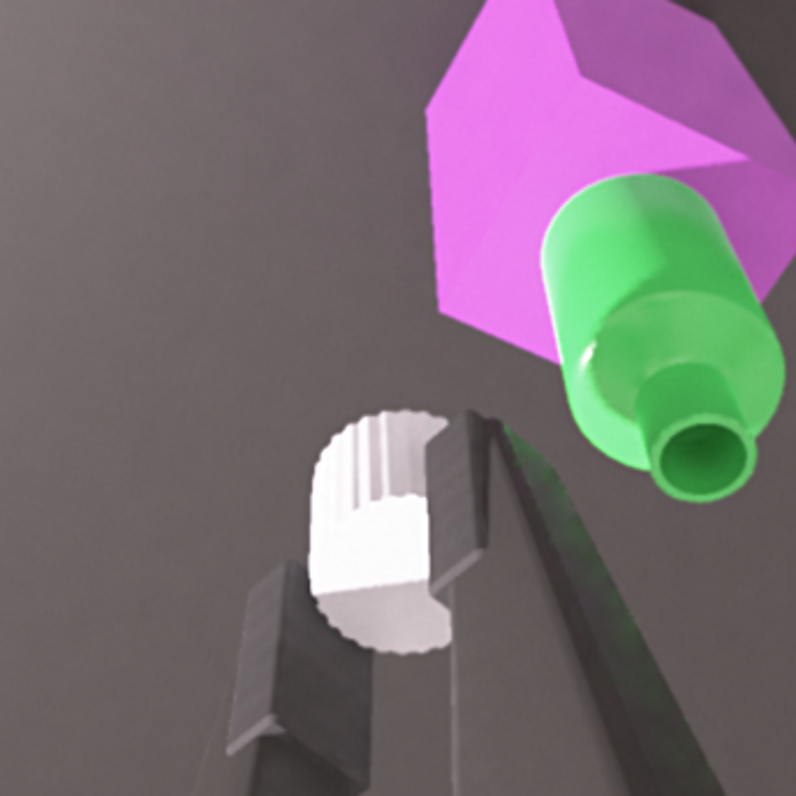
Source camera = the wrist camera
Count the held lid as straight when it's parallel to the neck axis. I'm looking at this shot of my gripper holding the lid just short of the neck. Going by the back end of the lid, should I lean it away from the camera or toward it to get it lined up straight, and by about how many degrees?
Away from the camera, 2°
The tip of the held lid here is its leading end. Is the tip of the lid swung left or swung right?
It's swung left.
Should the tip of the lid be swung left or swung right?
It should be swung right.
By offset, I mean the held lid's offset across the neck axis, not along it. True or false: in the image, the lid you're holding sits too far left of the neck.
True
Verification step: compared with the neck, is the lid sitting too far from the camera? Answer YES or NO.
NO
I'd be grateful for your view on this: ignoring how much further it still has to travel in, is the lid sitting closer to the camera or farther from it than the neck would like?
closer
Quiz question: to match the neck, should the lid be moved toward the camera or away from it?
Away from it
